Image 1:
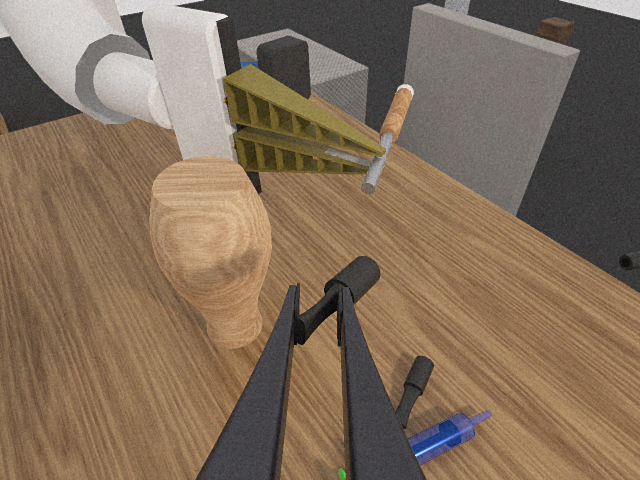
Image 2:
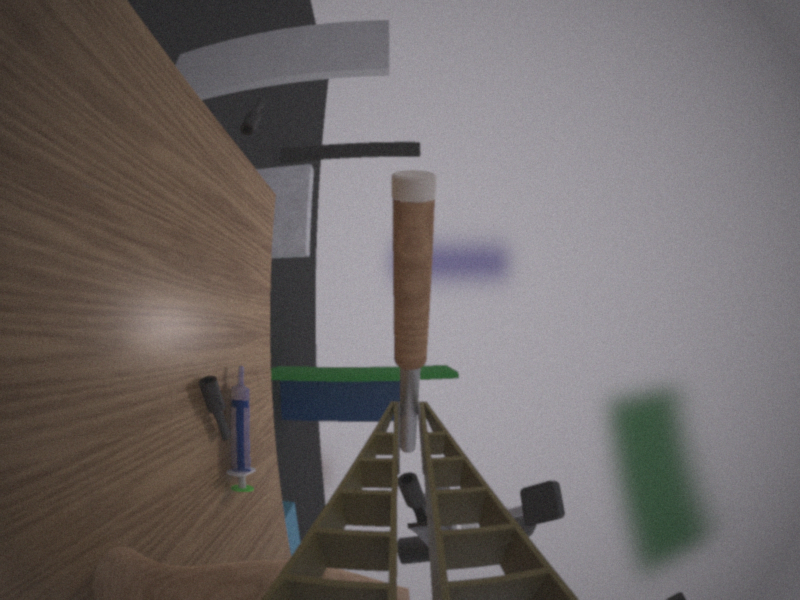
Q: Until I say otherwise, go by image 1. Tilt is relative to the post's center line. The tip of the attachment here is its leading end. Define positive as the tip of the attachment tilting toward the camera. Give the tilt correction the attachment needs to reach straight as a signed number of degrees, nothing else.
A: 12
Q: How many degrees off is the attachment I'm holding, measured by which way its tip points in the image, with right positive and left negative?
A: 19°
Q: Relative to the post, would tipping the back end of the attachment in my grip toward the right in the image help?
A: Yes
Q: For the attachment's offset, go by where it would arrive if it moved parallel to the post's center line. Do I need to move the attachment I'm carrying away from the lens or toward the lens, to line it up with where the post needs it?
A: I need to move it away from the lens.
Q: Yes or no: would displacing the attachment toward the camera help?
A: No
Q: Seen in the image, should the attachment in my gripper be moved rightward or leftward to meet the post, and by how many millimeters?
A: Leftward, 12.4 mm
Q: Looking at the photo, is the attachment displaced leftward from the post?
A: No
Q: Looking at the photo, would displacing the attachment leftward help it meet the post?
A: Yes
